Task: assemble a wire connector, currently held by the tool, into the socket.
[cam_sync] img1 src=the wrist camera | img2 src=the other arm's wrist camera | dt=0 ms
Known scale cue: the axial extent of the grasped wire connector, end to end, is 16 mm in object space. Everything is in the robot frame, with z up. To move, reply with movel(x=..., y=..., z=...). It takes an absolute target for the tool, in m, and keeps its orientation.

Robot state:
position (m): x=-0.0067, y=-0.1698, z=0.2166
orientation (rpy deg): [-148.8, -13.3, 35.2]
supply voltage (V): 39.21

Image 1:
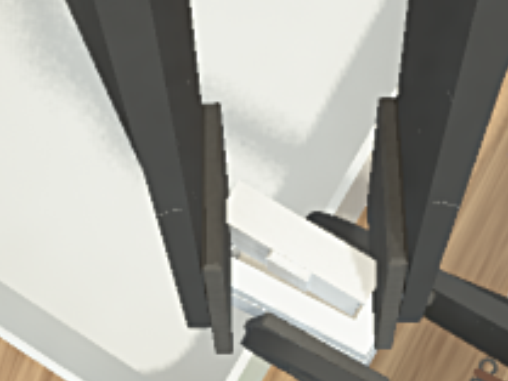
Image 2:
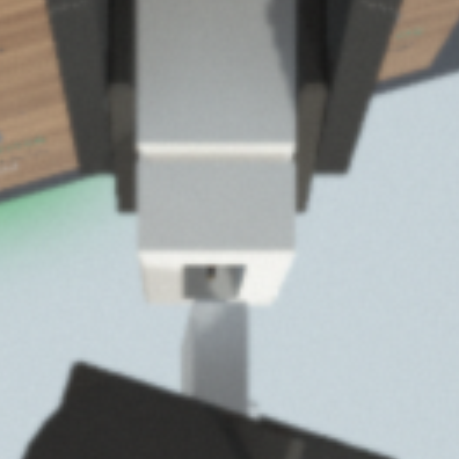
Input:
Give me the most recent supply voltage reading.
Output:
39.21 V
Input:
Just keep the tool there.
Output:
movel(x=-0.0067, y=-0.1698, z=0.2166)
